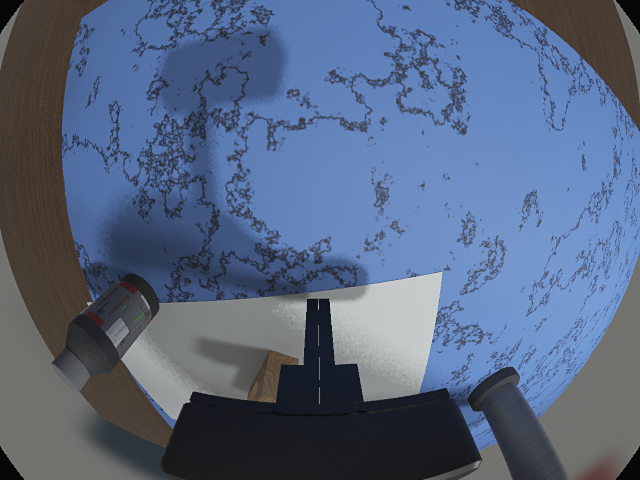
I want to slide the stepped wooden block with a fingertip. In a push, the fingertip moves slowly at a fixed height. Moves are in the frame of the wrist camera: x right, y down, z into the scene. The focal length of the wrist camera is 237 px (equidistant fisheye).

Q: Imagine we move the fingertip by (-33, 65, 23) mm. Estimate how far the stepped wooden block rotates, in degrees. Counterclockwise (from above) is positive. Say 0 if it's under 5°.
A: 0
